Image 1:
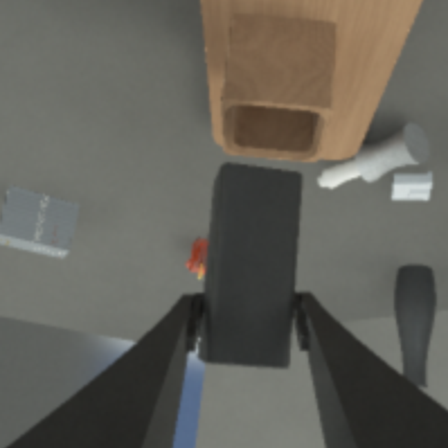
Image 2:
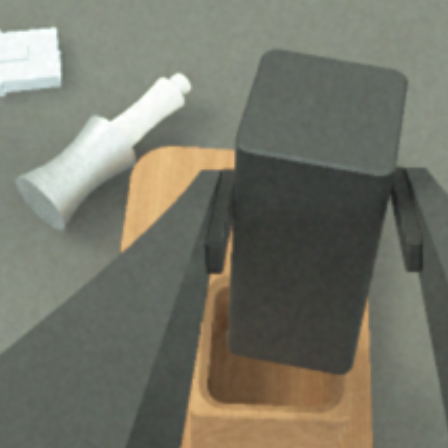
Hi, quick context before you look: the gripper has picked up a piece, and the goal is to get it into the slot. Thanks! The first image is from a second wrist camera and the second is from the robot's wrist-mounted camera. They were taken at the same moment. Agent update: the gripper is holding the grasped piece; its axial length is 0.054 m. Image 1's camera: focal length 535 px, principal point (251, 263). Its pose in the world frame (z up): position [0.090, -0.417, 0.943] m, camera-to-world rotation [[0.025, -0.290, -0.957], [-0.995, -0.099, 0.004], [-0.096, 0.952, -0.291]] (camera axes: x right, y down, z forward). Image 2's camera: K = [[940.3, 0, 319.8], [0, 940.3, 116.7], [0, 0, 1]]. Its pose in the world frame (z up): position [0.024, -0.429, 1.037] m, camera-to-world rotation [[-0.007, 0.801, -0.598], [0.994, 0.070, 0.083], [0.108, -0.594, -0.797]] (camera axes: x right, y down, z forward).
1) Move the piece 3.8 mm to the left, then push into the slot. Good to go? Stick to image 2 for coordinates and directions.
No. Swing the piece's back end 2 deg to the right and 9 deg nearer to the camera, pivoting on its tip. Twist it 10 deg anticlockwise, as seen from its back end. Then make that move, and push it straight in.
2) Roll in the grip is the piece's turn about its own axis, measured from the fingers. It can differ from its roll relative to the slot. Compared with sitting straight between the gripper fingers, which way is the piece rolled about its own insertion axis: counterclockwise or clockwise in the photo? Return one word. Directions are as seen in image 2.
clockwise
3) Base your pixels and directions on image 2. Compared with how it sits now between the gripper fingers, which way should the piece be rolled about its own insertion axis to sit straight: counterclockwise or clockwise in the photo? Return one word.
counterclockwise
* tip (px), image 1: (256, 178)
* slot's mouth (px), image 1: (273, 134)
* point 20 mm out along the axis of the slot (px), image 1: (267, 194)
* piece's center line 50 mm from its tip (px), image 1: (242, 350)
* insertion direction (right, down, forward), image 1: [0.10, -0.95, 0.29]
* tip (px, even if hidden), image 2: (298, 313)
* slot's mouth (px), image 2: (273, 341)
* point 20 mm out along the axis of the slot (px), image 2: (280, 297)
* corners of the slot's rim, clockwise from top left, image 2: (214, 281), (334, 287), (335, 404), (205, 399)
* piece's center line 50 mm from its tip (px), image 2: (323, 124)
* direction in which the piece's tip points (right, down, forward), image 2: [-0.09, 0.72, 0.69]
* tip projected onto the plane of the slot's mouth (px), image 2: (291, 346)
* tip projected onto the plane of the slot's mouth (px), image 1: (261, 131)
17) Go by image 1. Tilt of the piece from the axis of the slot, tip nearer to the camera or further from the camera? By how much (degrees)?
nearer, 9 deg
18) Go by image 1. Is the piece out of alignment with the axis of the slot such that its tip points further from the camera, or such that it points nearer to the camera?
nearer
